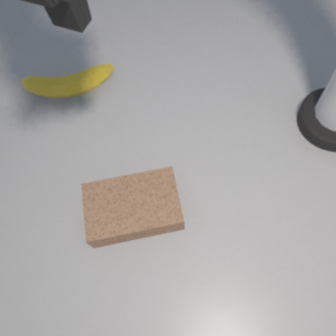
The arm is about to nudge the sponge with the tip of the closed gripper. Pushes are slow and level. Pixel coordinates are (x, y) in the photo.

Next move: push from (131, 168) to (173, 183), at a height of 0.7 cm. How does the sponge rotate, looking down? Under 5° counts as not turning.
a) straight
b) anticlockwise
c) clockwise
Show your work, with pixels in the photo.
In the photo, it goes mostly right.
The center of mass is at (133, 206).
The push's line passes above the center of mass.
Pushing right, above the center of mass, turns it clockwise.
Answer: c
